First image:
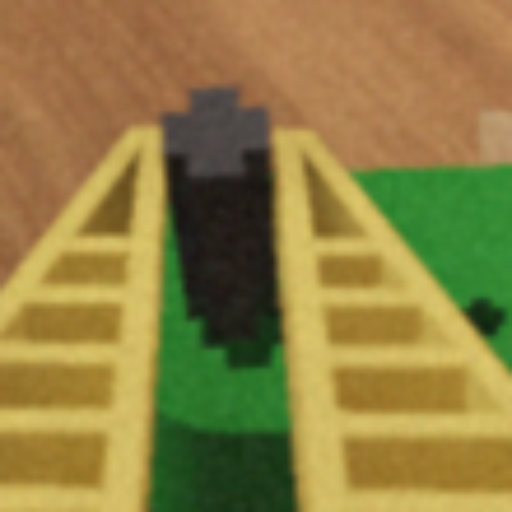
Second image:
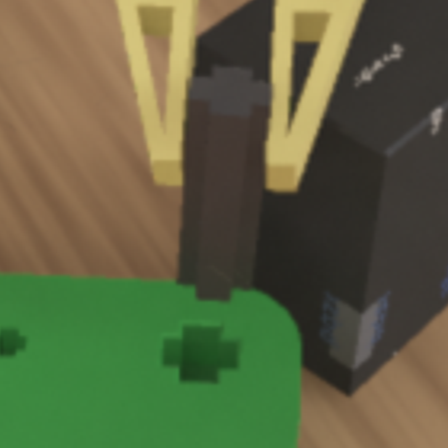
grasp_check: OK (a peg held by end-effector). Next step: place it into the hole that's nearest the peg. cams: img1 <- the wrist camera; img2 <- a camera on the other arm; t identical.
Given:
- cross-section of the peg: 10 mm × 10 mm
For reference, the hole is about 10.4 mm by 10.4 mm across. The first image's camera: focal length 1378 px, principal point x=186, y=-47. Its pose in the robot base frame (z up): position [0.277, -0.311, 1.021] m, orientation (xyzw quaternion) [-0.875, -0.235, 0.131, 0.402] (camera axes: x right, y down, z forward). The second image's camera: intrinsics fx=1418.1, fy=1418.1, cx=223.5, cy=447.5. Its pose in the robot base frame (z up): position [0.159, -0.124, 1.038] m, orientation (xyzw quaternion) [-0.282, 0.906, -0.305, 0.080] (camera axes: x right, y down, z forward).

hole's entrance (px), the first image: x=248, y=325
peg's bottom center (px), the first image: x=233, y=297
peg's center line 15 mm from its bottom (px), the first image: x=224, y=217
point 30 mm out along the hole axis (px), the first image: x=245, y=146
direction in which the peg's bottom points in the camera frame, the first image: [0.08, 0.70, 0.71]
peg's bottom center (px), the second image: x=214, y=276
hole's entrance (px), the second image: x=199, y=351
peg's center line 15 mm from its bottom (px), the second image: x=222, y=186
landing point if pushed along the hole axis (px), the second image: x=212, y=330
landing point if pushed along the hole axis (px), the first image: x=235, y=356
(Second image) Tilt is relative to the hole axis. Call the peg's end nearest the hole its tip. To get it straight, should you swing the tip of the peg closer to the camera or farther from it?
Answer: farther
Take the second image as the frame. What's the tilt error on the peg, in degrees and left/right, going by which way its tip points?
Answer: 3° left
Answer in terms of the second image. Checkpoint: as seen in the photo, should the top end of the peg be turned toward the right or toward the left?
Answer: left
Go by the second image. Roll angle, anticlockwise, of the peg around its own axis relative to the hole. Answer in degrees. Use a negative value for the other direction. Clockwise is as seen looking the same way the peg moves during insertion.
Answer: 0
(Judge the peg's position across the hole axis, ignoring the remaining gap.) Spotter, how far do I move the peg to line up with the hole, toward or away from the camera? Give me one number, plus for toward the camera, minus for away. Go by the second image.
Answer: +4.0 mm
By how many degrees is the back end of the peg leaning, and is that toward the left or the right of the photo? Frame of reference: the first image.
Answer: 2°, toward the left.
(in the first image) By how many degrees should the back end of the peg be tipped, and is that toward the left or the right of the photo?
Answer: 2°, toward the right.
